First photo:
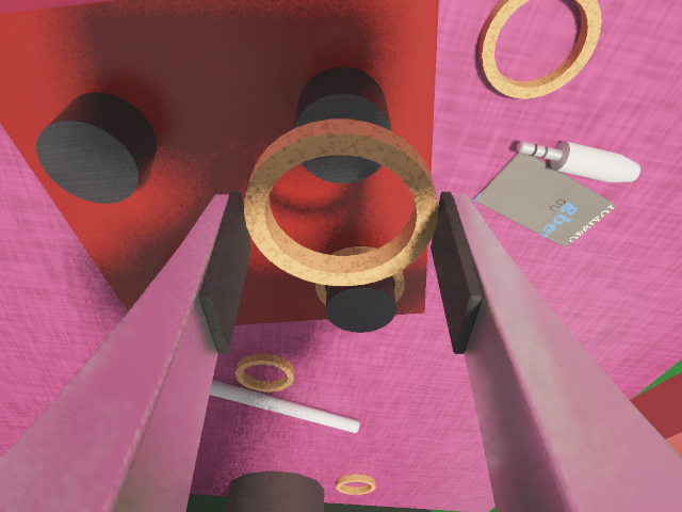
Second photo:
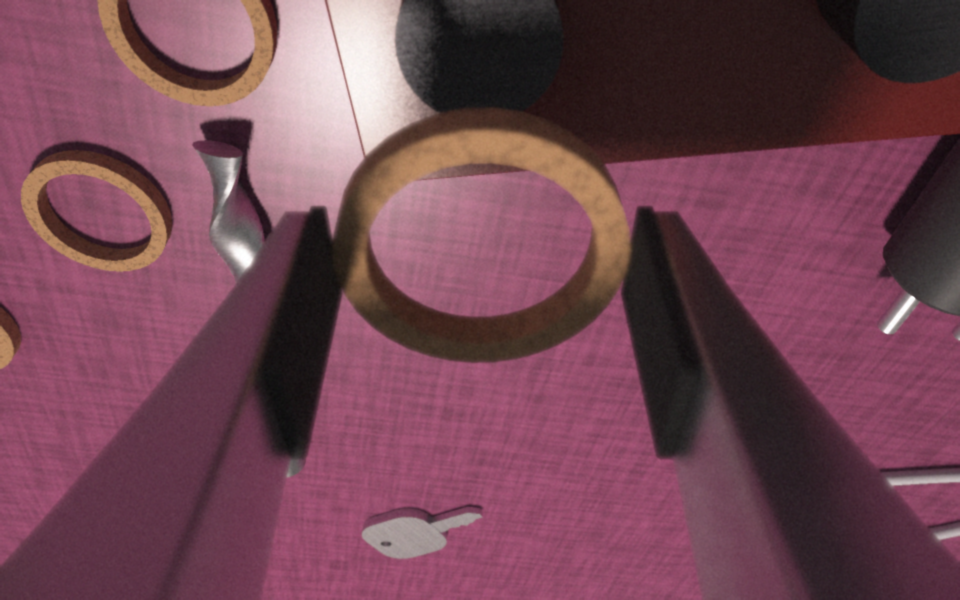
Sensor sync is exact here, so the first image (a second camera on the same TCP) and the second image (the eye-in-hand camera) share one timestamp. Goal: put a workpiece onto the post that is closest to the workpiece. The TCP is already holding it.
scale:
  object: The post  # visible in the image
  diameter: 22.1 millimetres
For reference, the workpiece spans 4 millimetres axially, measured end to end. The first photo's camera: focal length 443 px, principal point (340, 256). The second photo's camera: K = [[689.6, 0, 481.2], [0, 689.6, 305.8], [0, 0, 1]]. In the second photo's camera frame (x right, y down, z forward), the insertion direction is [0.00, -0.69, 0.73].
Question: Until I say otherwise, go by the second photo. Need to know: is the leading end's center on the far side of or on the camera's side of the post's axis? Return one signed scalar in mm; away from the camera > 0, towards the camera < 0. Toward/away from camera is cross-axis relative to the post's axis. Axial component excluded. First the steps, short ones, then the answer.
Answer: The second photo: leading end at (480, 237), post at (479, 46)
The first photo: leading end at (341, 203), post at (342, 142)
Let g be the gap along the axis, d the offset away from the second photo's camera, and s the offset to the right in the second photo
s ≈ 0.3 mm
In the second photo it looks 18.6 mm out along the axis: 0.39 g + 0.92 d = 18.6
In the first photo it looks 9.6 mm out along the axis: 0.49 g - 0.87 d - 0.01 s = 9.6
Solving: g = 31.7 mm, d = 6.8 mm
Final answer: +6.8
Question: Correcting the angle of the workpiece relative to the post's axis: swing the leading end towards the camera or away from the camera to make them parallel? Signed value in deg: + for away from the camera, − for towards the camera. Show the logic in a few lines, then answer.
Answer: If it were straight, the workpiece would be seen about 38° from end-on
It's seen about 37° from end-on
Its tail end leans 38 - 37 = 1° towards the camera, so its leading end points away from the camera
Final answer: -1
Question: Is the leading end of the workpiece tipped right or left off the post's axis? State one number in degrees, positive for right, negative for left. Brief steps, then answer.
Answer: Leading end at (480, 237)
10 mm back along its center line: (483, 301)
If it were straight, that would be at (480, 302)
The difference has a component of 2.5 px right
At about 10.63 px/mm, that's 2.5 / 10.63 = 0.2 mm
Its tail end leans asin(0.2 / 10) = 1° that way, so its leading end points left
Final answer: -1
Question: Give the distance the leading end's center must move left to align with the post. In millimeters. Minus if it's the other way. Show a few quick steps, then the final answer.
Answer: Leading end at (480, 237), post at (479, 46)
Gap along the axis ≈ 31.9 mm
Pushed straight on, it lands at (481, 95)
Its miss has a component of 2.2 px right
Scale that way ≈ 7.42 px/mm
Offset = 2.2 / 7.42 = 0.3 mm
Final answer: +0.3
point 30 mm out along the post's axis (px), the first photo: (342, 228)
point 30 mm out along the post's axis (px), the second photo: (478, 171)
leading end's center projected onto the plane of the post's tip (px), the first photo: (341, 113)
